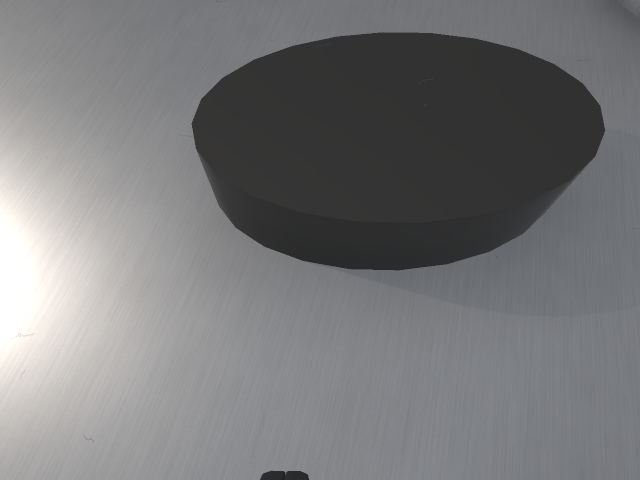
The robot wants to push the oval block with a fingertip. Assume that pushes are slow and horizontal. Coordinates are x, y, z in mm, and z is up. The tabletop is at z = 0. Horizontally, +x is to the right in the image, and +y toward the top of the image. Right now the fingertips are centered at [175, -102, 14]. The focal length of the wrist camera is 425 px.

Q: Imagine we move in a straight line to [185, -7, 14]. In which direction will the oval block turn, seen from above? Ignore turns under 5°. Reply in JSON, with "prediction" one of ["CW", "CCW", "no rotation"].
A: {"prediction": "CW"}
